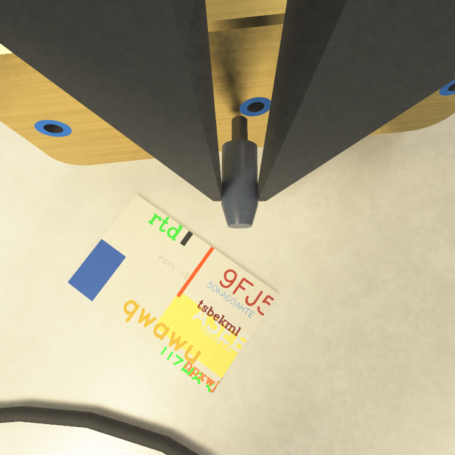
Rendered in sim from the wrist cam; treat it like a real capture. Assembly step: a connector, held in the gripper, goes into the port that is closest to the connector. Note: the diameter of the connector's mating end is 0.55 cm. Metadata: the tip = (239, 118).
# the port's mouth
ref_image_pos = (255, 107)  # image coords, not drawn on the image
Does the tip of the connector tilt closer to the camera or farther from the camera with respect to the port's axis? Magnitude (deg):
farther, 0.9°

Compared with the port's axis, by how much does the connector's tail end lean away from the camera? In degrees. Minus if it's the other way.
-0.9

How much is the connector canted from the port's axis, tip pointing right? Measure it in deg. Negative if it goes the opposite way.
6.2

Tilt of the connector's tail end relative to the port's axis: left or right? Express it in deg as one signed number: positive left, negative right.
6.2

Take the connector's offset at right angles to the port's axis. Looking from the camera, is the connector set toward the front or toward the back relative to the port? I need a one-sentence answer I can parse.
It is set toward the back.

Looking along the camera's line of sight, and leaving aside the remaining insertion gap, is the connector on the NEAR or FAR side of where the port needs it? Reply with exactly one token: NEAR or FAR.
FAR

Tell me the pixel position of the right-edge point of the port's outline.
(264, 105)

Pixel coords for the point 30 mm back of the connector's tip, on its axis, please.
(239, 201)

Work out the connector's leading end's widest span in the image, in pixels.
11 px

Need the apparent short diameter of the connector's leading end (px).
6 px

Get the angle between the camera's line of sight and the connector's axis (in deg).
59.3°

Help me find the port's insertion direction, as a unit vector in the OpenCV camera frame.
[-0.10, -0.98, 0.19]

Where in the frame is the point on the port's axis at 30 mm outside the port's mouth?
(267, 191)

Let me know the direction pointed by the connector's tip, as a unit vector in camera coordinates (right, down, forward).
[0.01, -0.98, 0.20]

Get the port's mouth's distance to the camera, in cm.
11.3 cm

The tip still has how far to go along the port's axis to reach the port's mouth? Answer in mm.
1 mm

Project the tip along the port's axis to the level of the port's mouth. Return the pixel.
(239, 115)

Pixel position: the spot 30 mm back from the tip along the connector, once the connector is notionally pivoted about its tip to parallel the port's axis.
(249, 201)
